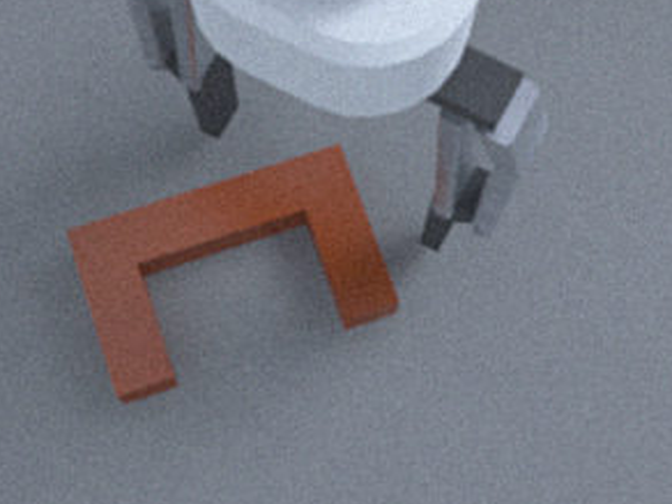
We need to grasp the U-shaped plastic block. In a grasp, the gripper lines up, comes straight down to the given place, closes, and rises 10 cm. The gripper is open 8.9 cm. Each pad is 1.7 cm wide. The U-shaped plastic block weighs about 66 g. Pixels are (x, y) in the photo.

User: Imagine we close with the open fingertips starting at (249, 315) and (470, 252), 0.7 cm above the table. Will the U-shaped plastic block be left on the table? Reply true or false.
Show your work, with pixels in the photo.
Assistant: Way in: clear.
The fingers overlap it by 1.0 cm from their tips.
Width at the pads: 2.1 cm
Once gripped, the pads press on it head-on.
Weight: about 66 g
Center of mass: (227, 254), 5.2 cm horizontally from the middle of where it's gripped
The pads can hold that.
Answer: false
